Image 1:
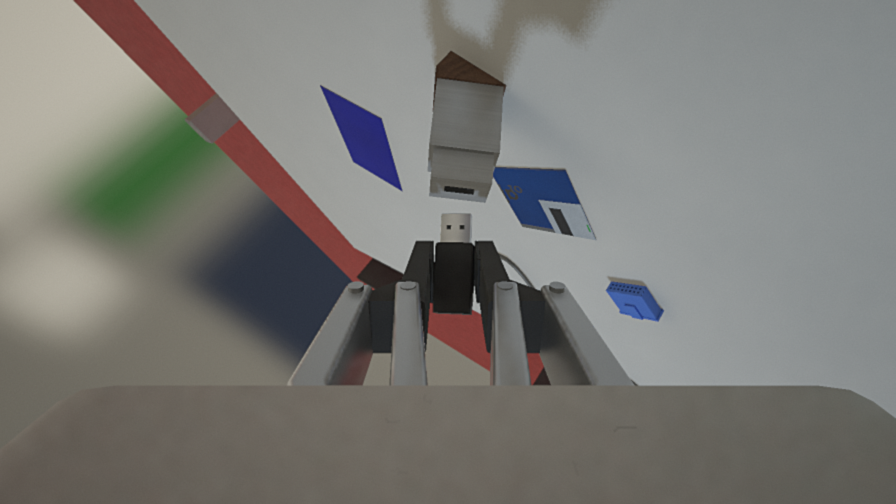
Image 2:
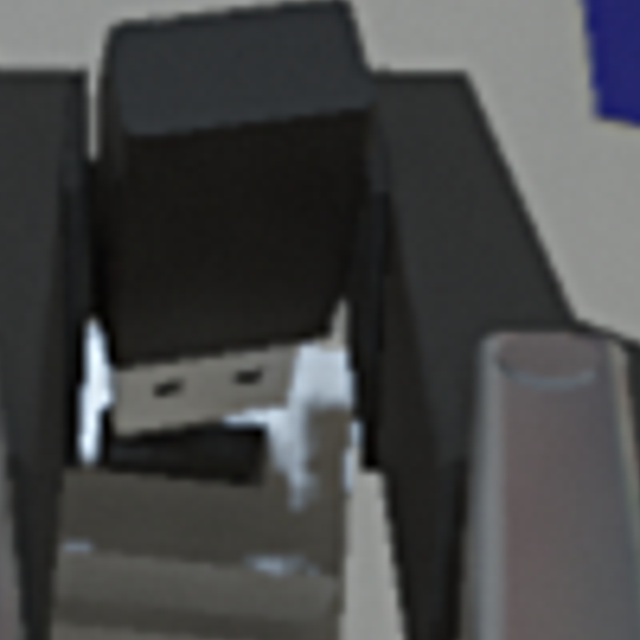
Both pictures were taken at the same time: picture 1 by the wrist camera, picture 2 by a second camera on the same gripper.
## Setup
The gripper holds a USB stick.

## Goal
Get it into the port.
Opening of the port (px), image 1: (459, 190)
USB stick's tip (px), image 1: (457, 215)
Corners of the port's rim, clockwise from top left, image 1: (444, 185), (475, 189), (473, 194), (443, 191)
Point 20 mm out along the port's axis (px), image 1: (455, 235)
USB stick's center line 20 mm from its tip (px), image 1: (454, 264)
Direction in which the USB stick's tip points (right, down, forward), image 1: [0.05, -0.98, 0.20]
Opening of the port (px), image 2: (181, 446)
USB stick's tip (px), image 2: (197, 392)
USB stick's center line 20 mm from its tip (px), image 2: (217, 241)
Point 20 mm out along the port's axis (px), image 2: (210, 349)
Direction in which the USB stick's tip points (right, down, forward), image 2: [-0.06, 0.54, 0.84]
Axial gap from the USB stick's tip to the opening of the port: 11.0 mm
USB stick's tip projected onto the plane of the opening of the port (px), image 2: (181, 443)
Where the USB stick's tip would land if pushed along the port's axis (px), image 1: (459, 190)
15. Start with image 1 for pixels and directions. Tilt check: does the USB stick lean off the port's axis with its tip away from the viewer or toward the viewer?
Toward
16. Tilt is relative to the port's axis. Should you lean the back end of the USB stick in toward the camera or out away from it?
toward
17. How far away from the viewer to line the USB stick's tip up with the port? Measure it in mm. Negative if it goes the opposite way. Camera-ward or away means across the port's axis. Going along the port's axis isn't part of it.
-0.2
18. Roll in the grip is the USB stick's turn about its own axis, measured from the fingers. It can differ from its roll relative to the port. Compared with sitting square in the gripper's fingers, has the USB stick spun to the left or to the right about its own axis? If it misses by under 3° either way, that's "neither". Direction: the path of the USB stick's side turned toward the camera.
Left
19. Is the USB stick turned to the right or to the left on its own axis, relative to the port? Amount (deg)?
15° left
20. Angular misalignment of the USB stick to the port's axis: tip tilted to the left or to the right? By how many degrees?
2° left
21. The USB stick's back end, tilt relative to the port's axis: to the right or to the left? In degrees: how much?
2° right
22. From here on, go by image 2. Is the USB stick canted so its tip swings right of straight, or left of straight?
Right
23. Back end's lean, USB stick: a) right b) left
b
